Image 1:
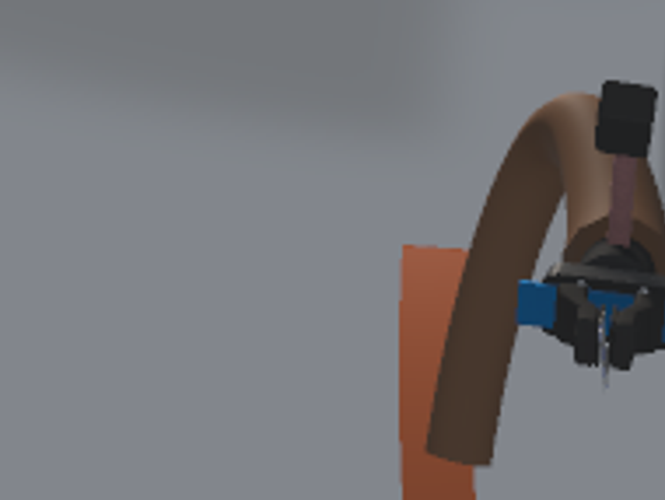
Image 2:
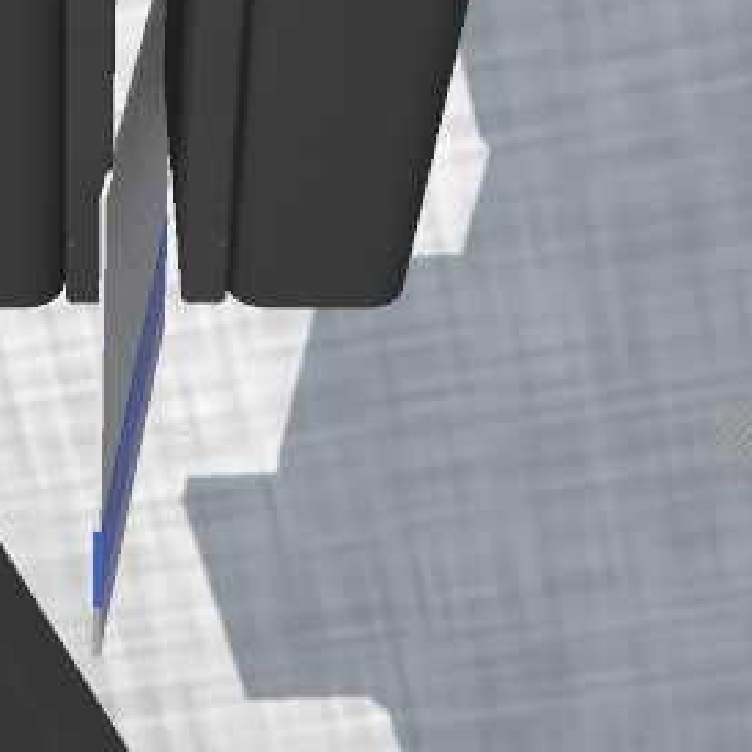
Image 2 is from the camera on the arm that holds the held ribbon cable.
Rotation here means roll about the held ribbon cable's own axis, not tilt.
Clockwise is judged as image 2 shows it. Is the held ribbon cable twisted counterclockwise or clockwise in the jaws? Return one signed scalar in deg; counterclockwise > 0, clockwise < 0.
-9.8
